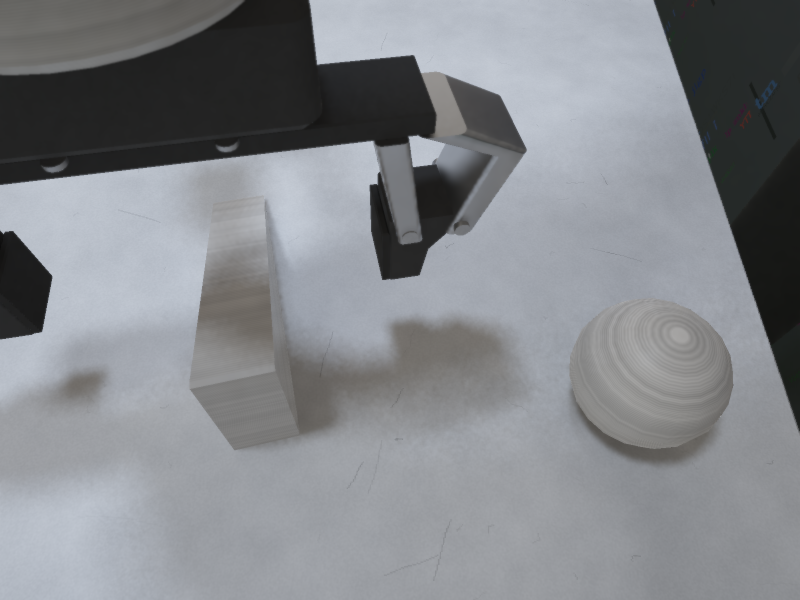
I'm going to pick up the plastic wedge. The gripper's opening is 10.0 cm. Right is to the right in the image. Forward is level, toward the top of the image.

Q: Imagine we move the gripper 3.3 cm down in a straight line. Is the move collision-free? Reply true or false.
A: true
